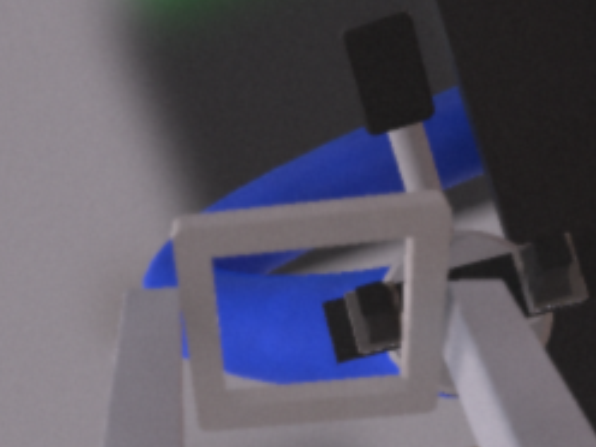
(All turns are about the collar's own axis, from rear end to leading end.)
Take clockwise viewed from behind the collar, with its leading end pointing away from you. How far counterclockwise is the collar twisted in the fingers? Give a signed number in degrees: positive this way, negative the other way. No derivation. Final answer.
5
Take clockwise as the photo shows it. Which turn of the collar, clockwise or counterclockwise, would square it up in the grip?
clockwise
